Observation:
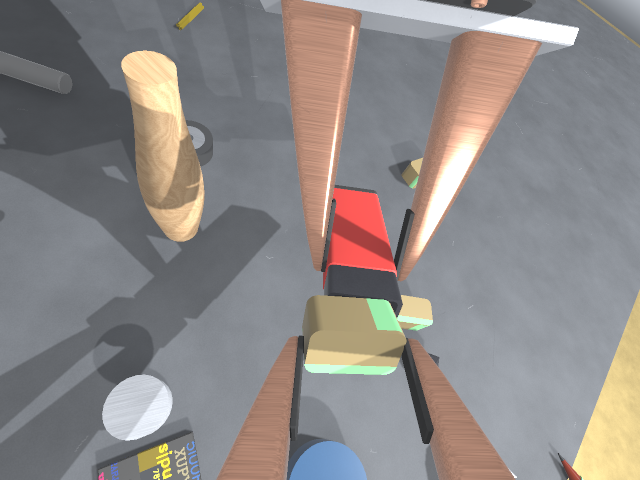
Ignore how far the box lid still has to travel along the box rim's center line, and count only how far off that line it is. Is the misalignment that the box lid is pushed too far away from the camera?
No

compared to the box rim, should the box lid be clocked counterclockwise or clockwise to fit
counterclockwise

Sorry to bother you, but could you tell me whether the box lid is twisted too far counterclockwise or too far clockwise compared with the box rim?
Clockwise

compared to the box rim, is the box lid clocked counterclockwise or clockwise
clockwise

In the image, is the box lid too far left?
Yes

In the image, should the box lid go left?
No

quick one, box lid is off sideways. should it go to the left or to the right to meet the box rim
to the right

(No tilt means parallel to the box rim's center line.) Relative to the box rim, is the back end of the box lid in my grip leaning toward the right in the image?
Yes

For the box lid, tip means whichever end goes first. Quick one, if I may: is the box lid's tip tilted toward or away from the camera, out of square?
Away

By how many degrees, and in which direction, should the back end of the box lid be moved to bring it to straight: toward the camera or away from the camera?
6°, away from the camera

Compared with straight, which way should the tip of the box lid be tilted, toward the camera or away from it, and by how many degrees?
Toward the camera, 6°

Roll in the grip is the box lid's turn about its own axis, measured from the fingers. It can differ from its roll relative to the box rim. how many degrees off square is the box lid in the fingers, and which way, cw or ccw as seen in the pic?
9° cw

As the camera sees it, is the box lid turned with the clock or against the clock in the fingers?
with

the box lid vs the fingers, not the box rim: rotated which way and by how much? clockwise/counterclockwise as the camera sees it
clockwise, 9°
